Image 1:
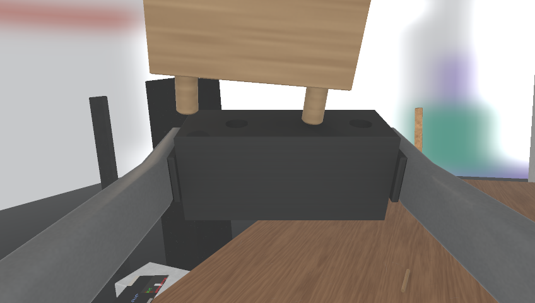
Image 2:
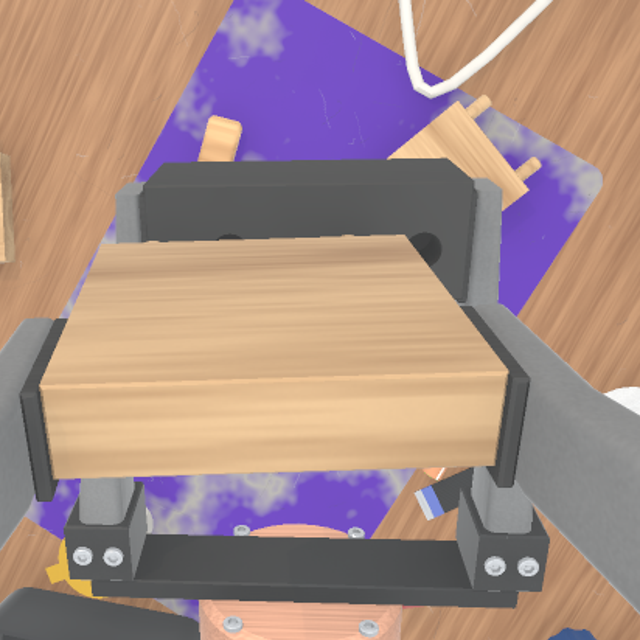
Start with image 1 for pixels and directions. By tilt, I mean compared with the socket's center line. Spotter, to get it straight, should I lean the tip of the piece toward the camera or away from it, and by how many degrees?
Toward the camera, 2°
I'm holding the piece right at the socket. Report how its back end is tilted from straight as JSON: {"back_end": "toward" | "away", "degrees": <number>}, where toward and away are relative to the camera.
{"back_end": "toward", "degrees": 2}
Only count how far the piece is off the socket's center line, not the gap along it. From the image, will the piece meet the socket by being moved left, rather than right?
No
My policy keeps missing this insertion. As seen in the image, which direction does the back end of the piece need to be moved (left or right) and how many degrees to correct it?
Left, 5 degrees
